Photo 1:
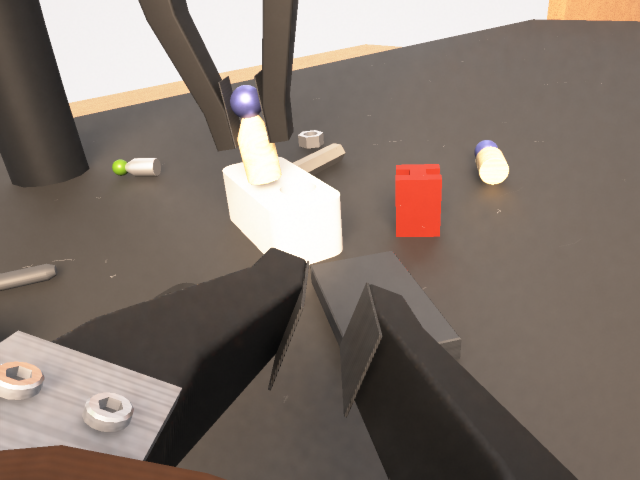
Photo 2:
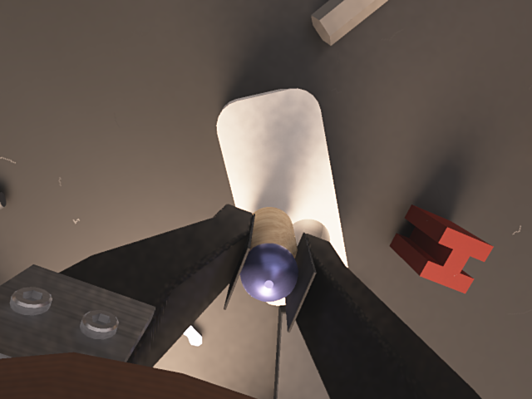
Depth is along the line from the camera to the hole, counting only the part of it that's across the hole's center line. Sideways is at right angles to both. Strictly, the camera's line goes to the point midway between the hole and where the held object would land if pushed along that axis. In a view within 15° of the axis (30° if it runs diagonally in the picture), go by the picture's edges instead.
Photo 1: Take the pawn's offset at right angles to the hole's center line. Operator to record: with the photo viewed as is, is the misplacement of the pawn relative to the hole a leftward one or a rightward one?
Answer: Leftward

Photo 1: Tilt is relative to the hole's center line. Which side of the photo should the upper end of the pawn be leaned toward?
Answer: The right.

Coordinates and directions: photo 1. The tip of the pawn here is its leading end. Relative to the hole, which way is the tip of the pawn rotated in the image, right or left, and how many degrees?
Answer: Right, 6 degrees

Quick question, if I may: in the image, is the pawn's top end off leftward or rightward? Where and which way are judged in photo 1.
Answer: It is off 6° leftward.

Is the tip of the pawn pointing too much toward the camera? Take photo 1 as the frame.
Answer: Yes

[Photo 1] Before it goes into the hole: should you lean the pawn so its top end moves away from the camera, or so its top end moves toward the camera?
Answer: toward

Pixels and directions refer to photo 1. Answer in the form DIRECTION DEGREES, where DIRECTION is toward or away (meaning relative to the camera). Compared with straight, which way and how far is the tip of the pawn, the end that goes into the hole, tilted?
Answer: toward 2

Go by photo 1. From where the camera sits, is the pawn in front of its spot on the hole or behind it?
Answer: behind
